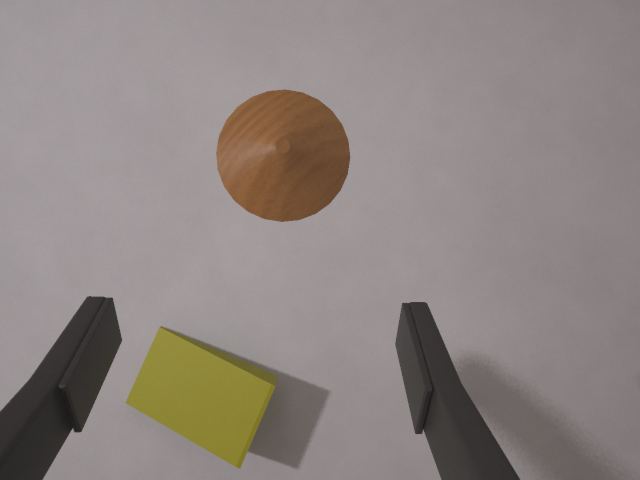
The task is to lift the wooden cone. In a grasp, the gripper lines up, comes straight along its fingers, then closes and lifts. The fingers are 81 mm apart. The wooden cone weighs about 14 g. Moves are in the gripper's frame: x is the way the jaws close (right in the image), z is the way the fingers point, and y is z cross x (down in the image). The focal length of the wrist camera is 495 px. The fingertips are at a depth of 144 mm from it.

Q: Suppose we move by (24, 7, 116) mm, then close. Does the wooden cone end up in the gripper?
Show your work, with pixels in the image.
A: Open fingertips: (244, 175) and (406, 180)
Their height above the table: 3 mm
Way in: a finger hits the wooden cone at (242, 193).
Answer: No.

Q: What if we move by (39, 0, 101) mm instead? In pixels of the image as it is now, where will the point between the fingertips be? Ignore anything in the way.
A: (360, 178)

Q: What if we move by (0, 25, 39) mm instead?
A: (268, 302)
